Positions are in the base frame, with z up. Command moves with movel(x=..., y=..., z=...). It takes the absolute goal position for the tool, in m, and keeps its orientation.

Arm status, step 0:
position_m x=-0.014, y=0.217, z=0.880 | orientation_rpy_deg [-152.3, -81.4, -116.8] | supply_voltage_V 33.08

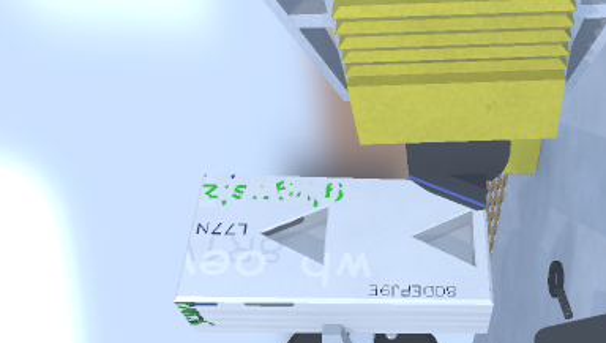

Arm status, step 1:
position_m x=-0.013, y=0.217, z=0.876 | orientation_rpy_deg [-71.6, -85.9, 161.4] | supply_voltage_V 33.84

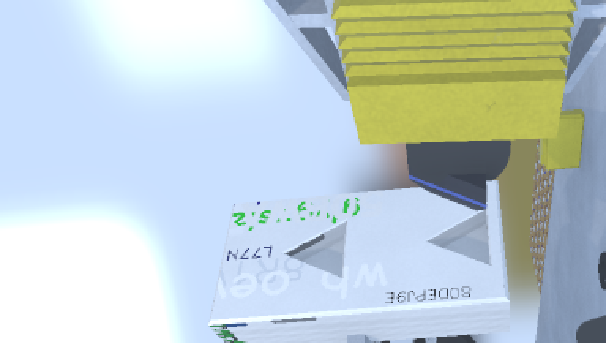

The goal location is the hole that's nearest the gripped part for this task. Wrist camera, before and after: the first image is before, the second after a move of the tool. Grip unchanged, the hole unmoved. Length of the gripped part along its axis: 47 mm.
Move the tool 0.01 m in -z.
movel(x=-0.013, y=0.217, z=0.866)
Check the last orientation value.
[-71.6, -85.9, 161.4]
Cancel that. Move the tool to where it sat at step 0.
movel(x=-0.014, y=0.217, z=0.880)
